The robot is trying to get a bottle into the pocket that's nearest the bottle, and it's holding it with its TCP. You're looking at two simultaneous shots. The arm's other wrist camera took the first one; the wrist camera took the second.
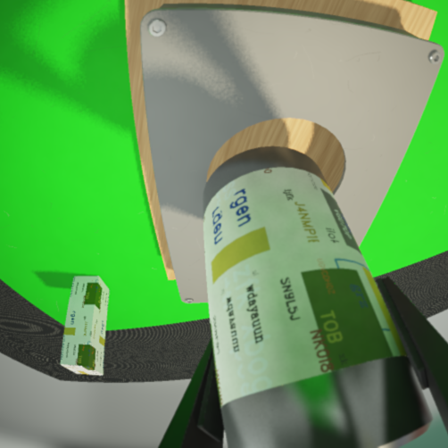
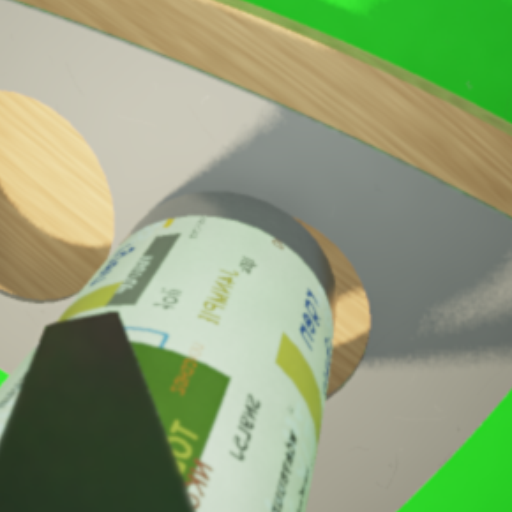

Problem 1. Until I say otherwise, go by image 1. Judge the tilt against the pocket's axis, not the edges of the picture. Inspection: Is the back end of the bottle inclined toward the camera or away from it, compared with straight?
The back end is inclined 2° toward the camera.

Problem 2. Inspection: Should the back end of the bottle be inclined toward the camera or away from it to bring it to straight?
The back end should be inclined 2° away from the camera.

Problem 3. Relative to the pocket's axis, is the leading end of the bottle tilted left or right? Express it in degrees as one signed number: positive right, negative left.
-1

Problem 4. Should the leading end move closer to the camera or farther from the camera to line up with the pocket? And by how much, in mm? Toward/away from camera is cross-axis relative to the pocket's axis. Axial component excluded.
Closer, 5 mm

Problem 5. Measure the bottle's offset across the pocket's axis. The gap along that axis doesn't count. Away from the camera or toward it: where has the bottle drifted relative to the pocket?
Away from it
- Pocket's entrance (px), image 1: (278, 180)
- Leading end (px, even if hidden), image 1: (264, 195)
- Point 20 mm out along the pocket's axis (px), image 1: (289, 216)
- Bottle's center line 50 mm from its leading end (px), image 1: (292, 300)
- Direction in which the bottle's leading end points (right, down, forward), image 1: [-0.20, -0.63, 0.75]
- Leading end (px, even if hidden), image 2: (224, 293)
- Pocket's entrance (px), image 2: (244, 322)
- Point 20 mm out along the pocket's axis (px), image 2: (222, 372)
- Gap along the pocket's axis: 1 mm
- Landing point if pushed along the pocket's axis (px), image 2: (226, 291)
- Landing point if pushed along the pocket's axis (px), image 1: (263, 193)
